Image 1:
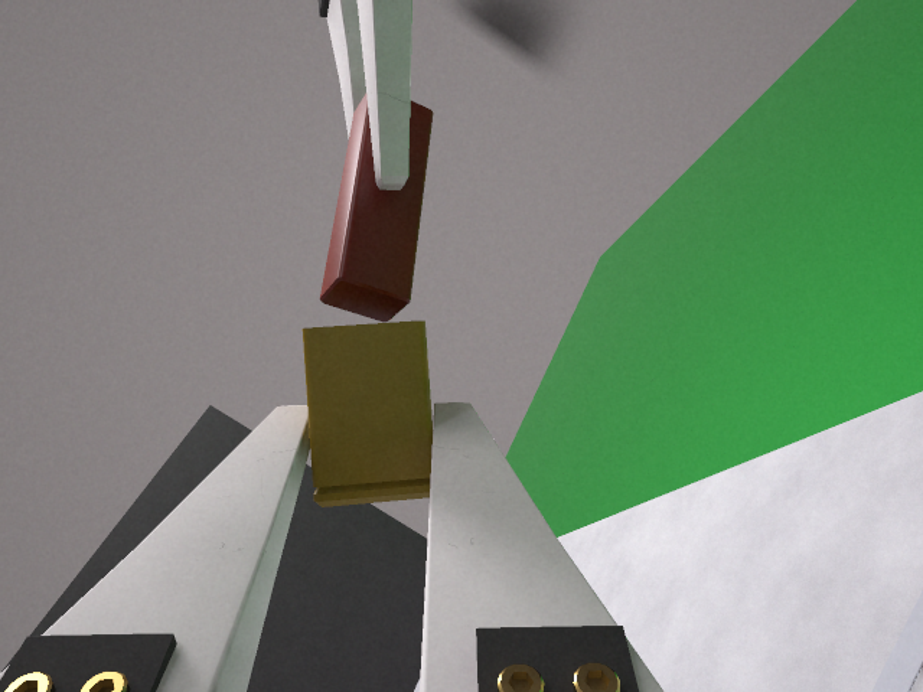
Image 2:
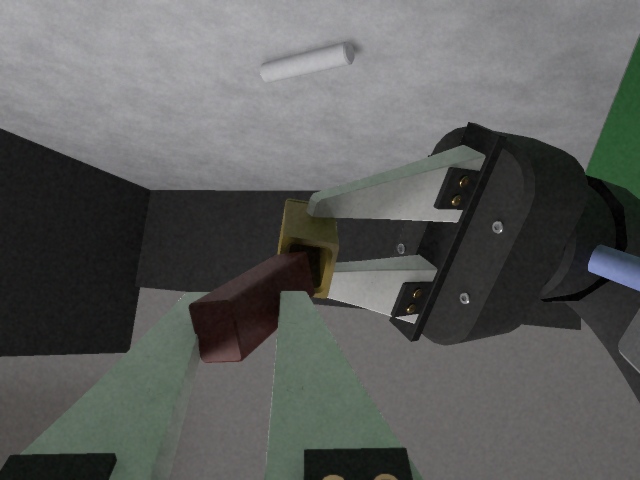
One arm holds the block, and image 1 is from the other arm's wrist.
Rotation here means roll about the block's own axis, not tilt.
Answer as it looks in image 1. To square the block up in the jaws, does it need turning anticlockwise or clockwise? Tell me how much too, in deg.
Anticlockwise, 11 degrees

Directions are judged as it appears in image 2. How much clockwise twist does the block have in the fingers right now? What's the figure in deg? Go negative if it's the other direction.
-11

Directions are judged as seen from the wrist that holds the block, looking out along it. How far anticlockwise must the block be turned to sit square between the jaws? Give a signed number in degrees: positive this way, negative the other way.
-11

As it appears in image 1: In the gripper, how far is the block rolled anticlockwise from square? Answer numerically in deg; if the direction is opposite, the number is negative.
-11
